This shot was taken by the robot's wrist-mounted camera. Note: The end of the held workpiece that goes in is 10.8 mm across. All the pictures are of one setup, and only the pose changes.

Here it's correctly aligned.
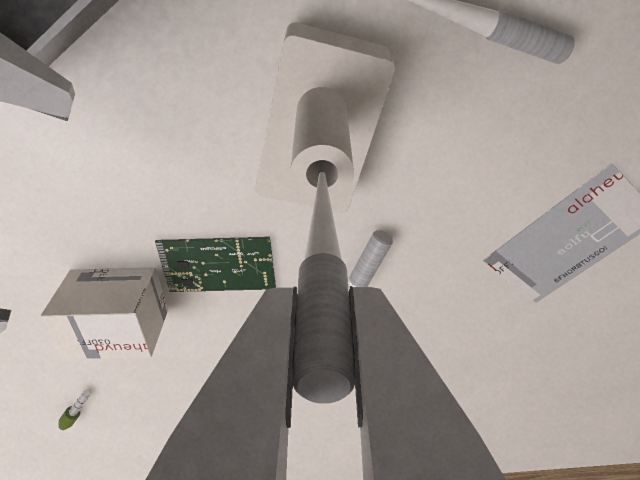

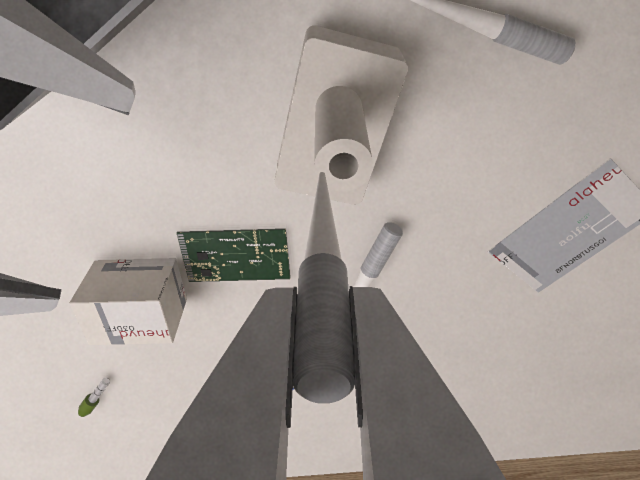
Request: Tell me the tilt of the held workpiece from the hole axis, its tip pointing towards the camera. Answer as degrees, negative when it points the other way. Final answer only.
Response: 0.0
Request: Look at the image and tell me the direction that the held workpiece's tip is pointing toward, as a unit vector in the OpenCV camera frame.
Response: [0.00, -0.59, 0.81]

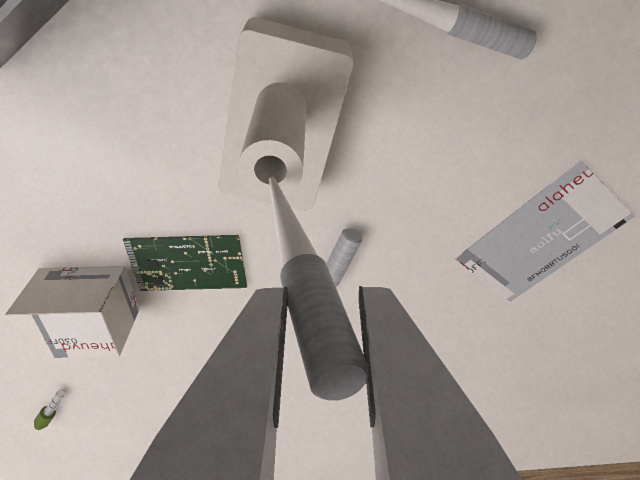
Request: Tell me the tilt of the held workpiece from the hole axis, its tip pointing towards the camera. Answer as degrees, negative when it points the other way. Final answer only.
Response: -3.6
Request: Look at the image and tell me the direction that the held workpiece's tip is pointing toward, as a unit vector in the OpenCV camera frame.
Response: [-0.24, -0.56, 0.79]

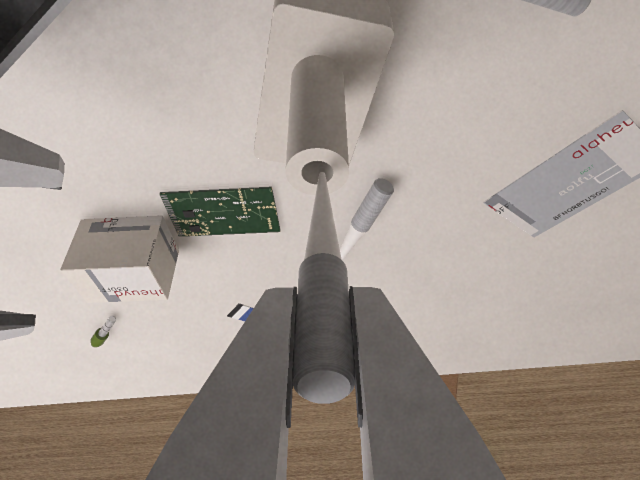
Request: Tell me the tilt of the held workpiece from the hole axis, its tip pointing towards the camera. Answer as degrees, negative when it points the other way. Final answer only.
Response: -14.6
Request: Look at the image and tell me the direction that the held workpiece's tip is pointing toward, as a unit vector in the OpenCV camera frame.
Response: [0.00, -0.59, 0.81]

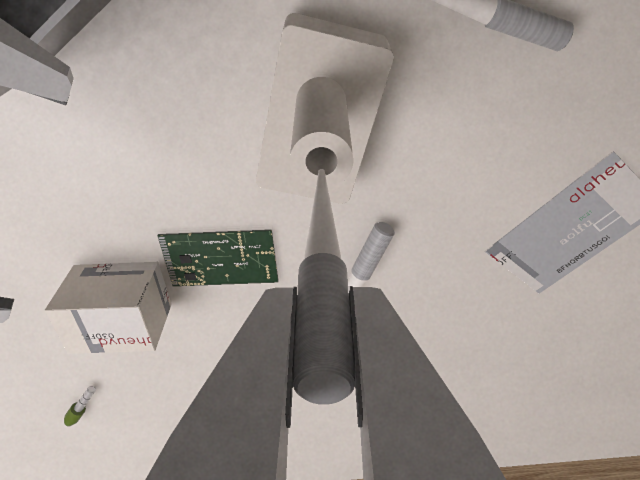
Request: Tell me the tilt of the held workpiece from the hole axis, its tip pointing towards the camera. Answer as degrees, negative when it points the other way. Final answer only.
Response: 1.1
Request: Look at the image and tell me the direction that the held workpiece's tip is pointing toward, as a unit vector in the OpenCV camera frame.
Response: [0.00, -0.61, 0.80]

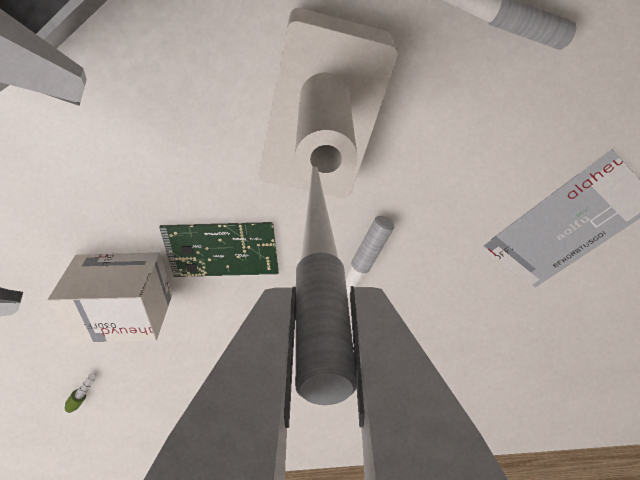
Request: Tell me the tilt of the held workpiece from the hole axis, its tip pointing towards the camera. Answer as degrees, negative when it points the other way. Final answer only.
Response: 0.5
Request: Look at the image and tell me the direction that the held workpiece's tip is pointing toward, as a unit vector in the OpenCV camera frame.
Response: [-0.04, -0.62, 0.79]

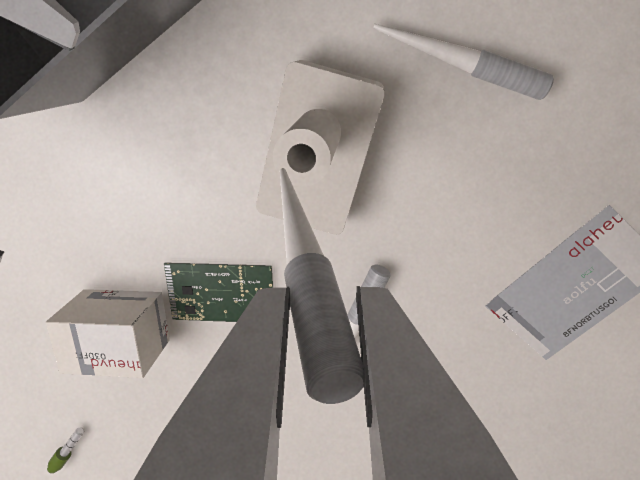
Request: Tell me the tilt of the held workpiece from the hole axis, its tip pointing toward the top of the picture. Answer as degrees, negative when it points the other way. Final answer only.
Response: 15.6
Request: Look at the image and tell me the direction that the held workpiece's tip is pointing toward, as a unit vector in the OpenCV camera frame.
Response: [-0.18, -0.61, 0.77]
